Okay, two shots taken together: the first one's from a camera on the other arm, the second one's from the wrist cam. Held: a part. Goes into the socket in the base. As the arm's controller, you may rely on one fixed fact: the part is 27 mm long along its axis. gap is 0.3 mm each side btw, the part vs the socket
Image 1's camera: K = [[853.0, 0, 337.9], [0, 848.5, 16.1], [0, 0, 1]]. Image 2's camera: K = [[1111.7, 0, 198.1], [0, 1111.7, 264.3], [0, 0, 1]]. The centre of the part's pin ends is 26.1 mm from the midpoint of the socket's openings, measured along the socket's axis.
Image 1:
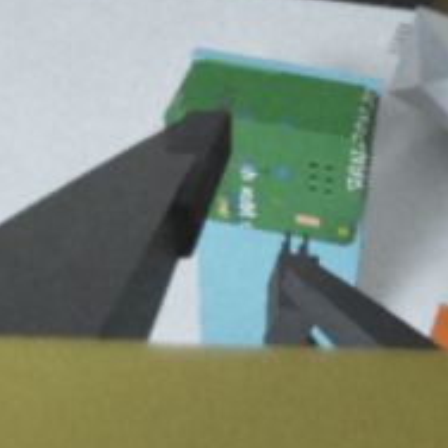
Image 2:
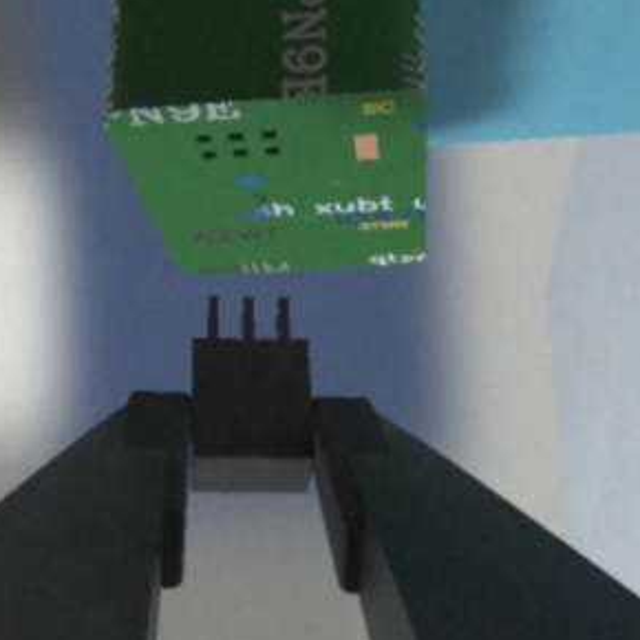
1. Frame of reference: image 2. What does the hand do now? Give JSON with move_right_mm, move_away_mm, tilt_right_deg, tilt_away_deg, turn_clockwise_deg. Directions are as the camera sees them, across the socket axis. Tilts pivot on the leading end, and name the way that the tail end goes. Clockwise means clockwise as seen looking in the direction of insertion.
{"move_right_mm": -1.7, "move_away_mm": -2.7, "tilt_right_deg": -1, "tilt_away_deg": 13, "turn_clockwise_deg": -11}
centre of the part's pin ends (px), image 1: (292, 244)
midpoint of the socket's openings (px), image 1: (321, 179)
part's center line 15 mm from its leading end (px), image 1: (292, 289)
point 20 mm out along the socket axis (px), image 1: (307, 227)
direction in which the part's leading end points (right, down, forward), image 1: [-0.03, -0.62, 0.79]
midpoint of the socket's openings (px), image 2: (238, 145)
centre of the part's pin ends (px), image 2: (247, 309)
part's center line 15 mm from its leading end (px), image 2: (249, 397)
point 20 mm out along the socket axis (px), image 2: (236, 264)
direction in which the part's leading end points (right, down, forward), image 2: [0.01, -0.80, 0.59]
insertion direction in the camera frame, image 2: [0.03, -0.92, 0.39]
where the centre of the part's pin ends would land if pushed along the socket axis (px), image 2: (249, 154)
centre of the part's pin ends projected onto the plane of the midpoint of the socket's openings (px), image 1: (311, 180)

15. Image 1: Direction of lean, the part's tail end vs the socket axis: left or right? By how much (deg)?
13 degrees right
